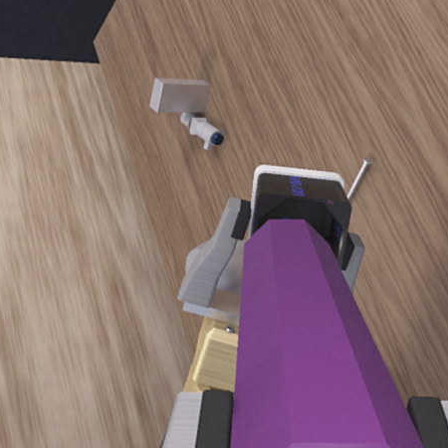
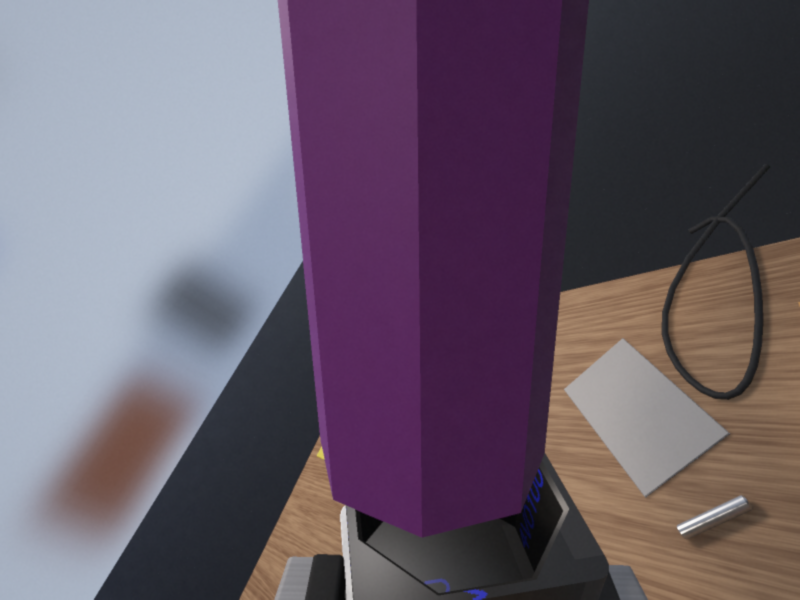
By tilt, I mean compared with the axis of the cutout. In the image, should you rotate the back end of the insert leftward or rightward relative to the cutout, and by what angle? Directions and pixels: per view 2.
Rightward, 2.8°
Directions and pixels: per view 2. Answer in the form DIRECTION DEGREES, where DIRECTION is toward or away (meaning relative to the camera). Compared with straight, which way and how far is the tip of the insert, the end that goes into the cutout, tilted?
toward 7.9
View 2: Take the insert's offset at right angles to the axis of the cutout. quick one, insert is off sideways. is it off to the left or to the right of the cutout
to the left
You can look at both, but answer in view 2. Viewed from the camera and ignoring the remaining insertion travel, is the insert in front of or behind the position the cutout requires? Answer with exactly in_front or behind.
in_front
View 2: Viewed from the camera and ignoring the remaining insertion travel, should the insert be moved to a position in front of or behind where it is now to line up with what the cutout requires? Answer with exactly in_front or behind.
behind
